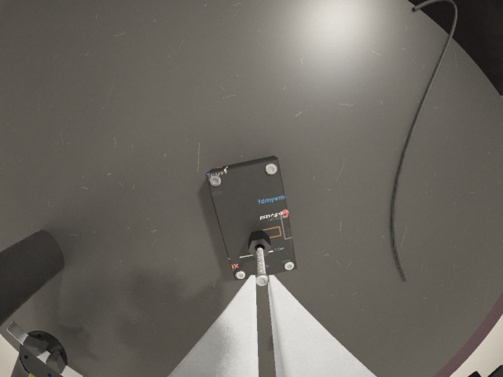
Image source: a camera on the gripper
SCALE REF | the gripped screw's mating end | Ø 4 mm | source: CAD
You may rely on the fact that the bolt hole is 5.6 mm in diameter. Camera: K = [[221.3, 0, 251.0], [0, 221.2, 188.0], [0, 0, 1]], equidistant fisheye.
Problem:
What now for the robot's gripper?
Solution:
It's lined up and straight, so push it straight in.
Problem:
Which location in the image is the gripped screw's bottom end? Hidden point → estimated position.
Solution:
x=259, y=250
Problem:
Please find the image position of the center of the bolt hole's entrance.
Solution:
x=259, y=248
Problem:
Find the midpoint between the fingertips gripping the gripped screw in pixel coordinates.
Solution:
x=261, y=280
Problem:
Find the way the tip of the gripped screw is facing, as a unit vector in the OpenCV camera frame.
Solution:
[0.00, -0.21, 0.98]
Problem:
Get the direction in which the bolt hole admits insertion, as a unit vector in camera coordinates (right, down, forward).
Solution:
[0.00, -0.21, 0.98]
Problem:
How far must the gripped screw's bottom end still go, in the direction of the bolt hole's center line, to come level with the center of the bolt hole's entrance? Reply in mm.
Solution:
3.4 mm
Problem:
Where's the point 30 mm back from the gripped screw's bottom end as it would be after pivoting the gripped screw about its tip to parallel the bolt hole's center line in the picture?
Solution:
x=262, y=279
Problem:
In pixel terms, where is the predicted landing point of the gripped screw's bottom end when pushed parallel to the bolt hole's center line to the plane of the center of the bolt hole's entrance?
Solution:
x=259, y=247
